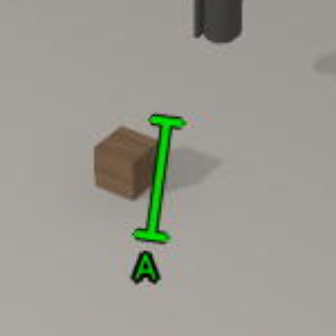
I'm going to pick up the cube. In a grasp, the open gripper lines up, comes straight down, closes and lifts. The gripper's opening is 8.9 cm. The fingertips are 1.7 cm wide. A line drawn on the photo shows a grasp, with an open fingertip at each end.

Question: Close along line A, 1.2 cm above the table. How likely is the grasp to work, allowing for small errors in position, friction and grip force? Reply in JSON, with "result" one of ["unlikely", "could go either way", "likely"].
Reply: {"result": "unlikely"}
